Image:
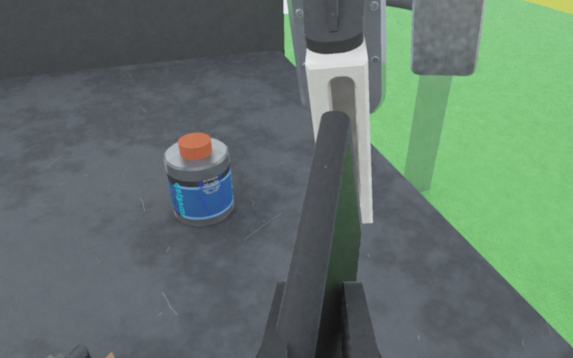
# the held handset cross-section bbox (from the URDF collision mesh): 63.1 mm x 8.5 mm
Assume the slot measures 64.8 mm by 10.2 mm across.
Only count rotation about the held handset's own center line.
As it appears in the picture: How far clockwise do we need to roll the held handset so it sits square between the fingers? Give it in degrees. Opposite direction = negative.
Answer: 8

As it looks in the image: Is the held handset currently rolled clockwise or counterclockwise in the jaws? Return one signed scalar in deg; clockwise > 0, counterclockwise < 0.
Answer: -8
